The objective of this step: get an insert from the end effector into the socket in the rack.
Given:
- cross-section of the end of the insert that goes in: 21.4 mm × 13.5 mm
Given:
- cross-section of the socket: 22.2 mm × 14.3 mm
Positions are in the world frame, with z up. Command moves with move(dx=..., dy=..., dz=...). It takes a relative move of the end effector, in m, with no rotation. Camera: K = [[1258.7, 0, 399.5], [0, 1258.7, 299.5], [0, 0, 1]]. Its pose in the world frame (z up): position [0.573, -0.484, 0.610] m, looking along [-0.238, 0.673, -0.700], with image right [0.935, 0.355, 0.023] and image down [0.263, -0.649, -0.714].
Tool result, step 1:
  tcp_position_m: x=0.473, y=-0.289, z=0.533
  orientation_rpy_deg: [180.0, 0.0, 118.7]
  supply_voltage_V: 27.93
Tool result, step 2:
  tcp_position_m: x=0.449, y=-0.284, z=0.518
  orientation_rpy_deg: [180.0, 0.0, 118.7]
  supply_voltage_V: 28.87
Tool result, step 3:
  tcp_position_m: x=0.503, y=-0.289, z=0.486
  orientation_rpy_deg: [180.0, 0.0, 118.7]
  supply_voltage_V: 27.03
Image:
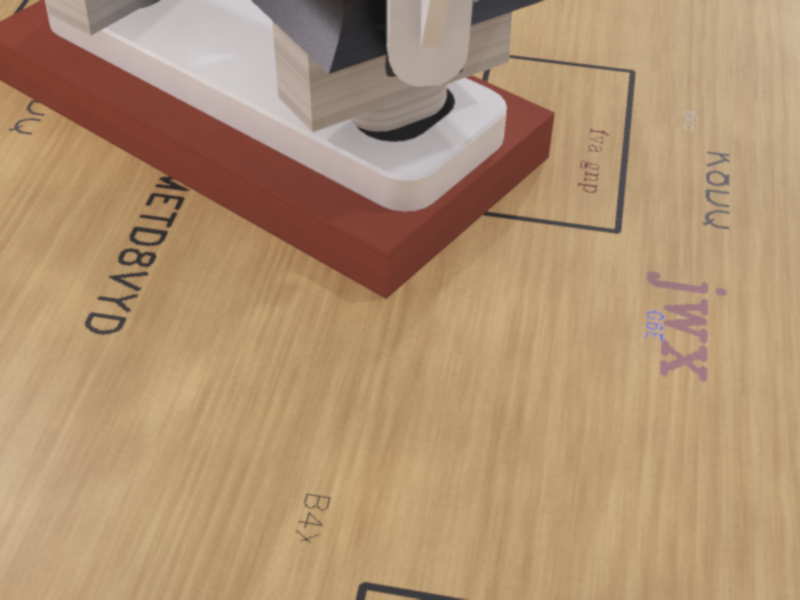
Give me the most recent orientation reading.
[180.0, 0.0, 118.7]
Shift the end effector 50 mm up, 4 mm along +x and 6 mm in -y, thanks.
move(dx=0.004, dy=-0.006, dz=0.050)
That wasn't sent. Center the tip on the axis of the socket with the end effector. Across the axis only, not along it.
move(dx=0.001, dy=0.003, dz=0.000)
